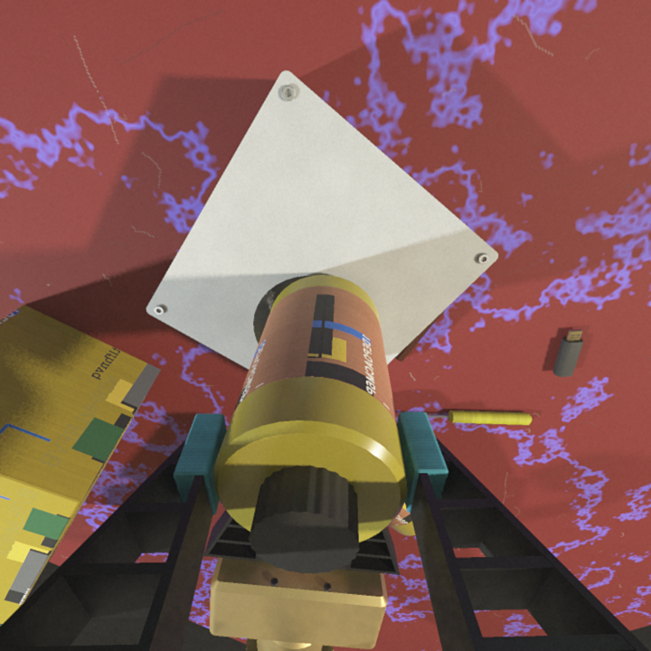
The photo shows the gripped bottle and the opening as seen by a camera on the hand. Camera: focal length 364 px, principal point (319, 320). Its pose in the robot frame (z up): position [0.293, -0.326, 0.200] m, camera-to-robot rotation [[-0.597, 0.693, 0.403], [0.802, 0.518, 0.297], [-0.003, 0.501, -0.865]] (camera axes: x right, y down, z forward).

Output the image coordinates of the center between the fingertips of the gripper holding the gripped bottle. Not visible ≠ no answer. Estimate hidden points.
(311, 433)
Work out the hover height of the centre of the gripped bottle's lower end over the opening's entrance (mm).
1
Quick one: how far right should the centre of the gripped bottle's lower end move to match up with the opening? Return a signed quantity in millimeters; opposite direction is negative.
-7
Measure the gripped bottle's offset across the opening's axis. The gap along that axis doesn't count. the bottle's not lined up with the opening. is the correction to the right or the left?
to the left
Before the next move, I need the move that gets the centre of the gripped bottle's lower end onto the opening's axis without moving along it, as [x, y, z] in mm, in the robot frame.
[6.9, -3.3, 0.0]
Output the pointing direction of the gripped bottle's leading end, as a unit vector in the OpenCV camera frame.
[0.06, -0.50, 0.87]
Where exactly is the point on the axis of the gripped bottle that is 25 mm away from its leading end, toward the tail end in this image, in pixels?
(321, 353)
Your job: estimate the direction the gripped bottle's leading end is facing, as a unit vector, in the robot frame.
[-0.03, 0.05, -1.00]
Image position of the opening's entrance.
(310, 328)
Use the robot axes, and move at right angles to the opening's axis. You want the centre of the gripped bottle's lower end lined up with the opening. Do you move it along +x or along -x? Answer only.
+x
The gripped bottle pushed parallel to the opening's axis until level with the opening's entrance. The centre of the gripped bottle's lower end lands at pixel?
(324, 322)
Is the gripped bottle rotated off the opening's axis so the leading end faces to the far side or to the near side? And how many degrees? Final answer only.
0°
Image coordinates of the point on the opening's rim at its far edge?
(310, 373)
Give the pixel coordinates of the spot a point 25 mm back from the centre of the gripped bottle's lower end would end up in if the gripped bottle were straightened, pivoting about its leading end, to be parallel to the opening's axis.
(324, 353)
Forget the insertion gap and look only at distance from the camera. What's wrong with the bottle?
Too close to the camera.
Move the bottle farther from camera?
Yes
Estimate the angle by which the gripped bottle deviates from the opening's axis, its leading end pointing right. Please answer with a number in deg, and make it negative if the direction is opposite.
+3
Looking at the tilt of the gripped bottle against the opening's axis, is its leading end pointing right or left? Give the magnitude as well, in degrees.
3° right
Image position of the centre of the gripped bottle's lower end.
(324, 323)
